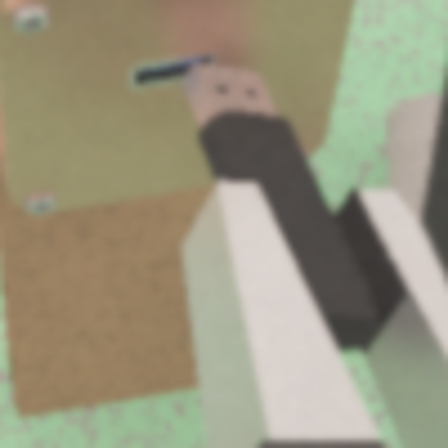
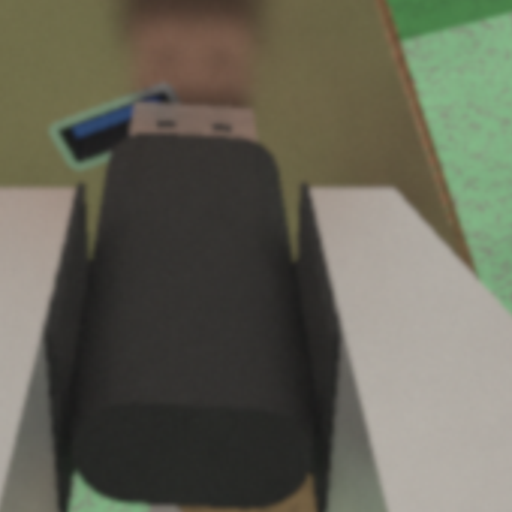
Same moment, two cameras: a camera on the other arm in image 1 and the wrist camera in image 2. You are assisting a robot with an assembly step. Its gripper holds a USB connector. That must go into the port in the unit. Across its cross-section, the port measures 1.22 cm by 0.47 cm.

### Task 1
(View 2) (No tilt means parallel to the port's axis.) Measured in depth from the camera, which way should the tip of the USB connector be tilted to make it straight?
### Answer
Toward the camera
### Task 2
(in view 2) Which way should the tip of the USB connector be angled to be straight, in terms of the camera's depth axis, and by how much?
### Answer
Toward the camera, 11.3°
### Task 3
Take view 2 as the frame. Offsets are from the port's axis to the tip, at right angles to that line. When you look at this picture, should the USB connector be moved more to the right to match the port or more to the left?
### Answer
left
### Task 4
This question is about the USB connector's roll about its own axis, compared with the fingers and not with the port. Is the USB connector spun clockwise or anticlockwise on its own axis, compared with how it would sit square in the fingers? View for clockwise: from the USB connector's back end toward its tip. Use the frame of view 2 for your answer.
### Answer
clockwise
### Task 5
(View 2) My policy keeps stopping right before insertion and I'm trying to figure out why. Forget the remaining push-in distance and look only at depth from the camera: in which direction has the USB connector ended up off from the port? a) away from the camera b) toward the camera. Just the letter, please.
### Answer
b
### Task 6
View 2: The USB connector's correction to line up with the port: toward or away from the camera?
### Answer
Away
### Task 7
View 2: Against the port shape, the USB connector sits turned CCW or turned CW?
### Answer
CW
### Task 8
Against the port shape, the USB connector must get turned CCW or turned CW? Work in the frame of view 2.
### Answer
CCW
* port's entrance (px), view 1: (172, 71)
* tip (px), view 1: (219, 76)
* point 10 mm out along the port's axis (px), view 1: (186, 123)
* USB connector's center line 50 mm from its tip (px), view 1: (330, 322)
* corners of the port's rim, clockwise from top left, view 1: (135, 69), (211, 56), (209, 72), (134, 85)
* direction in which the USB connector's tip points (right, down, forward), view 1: [-0.19, -0.70, 0.69]
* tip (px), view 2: (192, 125)
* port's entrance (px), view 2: (119, 127)
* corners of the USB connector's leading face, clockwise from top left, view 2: (134, 100), (253, 108), (249, 149), (132, 142)
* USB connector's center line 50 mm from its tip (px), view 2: (192, 436)
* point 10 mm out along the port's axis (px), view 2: (115, 186)
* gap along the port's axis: 1.3 mm
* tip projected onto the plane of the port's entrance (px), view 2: (192, 118)
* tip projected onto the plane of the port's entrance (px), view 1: (217, 69)
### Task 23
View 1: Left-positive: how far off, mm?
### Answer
-6.8 mm
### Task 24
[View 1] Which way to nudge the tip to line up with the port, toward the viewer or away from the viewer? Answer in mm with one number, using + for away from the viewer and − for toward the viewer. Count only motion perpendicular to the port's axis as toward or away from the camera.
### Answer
-3.2
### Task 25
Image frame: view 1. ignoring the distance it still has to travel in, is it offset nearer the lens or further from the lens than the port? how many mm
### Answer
further from the lens, 3.2 mm
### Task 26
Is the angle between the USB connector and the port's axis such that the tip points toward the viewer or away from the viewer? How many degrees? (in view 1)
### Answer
away, 9.7 degrees
